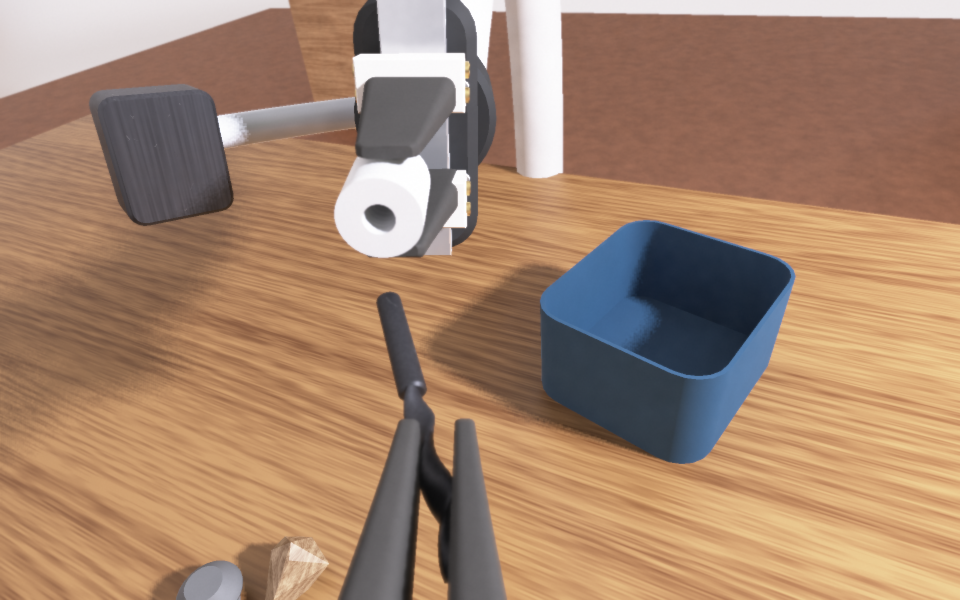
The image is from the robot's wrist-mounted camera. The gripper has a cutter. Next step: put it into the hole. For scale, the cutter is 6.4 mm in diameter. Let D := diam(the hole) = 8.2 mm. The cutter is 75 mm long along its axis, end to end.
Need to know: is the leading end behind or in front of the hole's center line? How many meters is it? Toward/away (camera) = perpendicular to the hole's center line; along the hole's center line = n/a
0.0216 m behind
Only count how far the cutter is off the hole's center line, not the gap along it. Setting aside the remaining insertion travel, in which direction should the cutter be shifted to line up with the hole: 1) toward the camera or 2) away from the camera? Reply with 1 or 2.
1
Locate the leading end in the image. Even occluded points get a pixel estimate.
[388, 300]
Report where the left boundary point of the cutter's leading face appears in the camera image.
[378, 299]
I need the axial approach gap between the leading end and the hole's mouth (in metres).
0.0017
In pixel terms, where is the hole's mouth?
[379, 219]
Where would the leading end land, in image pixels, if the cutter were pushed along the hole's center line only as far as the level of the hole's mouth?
[388, 296]
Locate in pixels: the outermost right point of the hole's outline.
[395, 223]
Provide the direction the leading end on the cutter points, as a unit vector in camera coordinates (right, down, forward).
[-0.28, -0.61, 0.74]
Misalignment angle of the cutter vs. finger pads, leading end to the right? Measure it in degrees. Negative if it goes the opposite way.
-16
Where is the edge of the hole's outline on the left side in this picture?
[362, 215]
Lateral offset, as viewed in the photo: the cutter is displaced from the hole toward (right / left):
Right
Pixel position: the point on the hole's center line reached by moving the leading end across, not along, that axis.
[378, 222]
